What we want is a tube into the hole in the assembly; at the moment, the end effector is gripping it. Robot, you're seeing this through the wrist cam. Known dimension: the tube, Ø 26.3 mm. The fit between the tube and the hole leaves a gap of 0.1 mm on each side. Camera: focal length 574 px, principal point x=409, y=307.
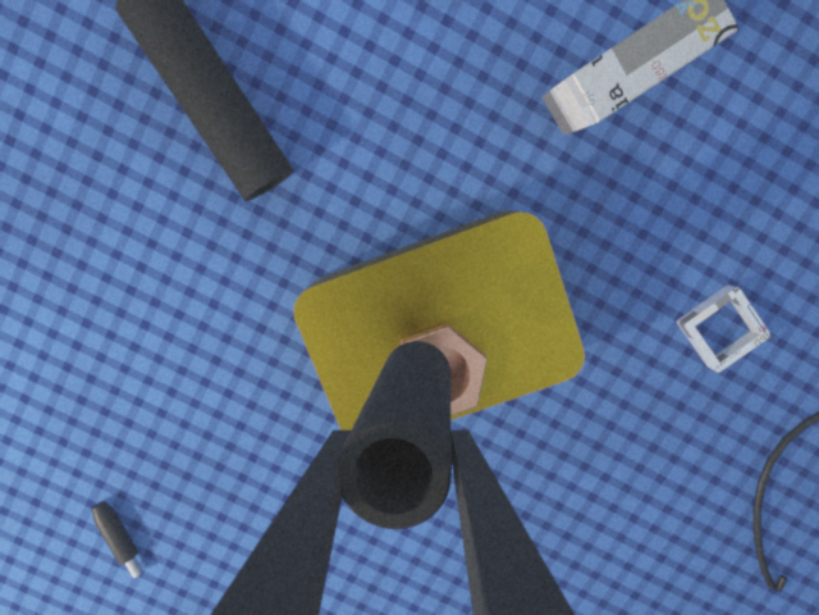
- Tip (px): x=417, y=374
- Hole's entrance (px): x=439, y=375
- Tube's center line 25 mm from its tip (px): x=412, y=392
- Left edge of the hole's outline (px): x=409, y=378
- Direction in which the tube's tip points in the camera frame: [0.07, -0.13, 0.99]
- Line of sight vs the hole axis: 18 deg
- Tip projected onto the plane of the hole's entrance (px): x=416, y=355

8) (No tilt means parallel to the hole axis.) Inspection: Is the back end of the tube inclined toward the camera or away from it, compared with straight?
The back end is inclined 4° toward the camera.

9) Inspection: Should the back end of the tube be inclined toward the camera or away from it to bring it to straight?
The back end should be inclined 4° away from the camera.

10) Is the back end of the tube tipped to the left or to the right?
left

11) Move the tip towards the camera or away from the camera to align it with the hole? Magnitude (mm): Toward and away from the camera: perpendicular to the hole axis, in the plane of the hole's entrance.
9.9 mm away
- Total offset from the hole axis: 13.4 mm
